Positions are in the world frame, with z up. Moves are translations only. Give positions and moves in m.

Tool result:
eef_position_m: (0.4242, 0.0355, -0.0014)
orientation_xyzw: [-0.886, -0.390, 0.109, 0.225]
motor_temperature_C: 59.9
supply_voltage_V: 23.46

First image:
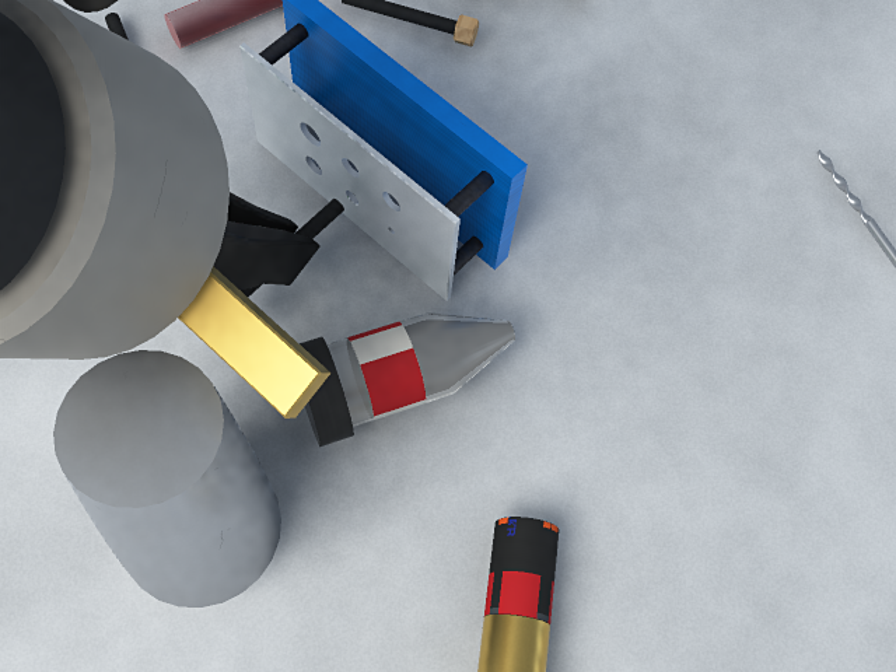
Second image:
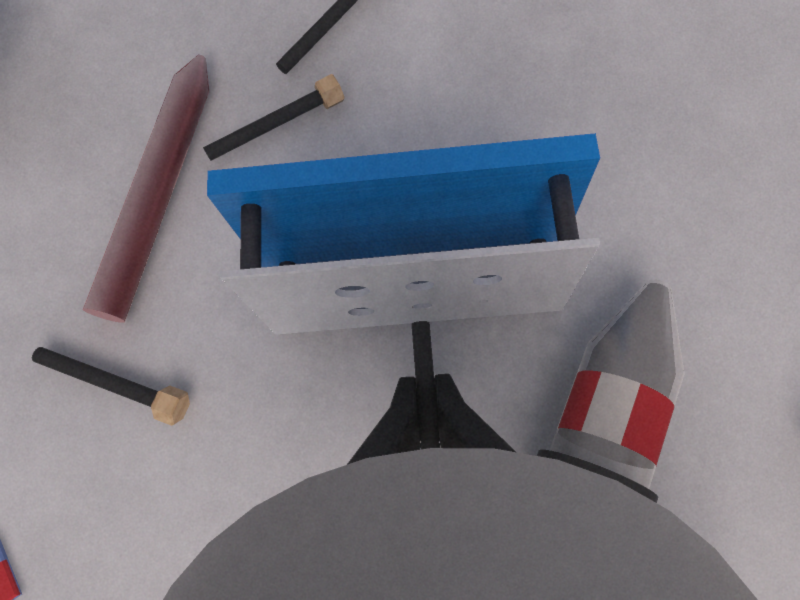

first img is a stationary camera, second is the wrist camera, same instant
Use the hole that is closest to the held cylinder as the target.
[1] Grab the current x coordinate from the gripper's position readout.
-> 0.4242 m
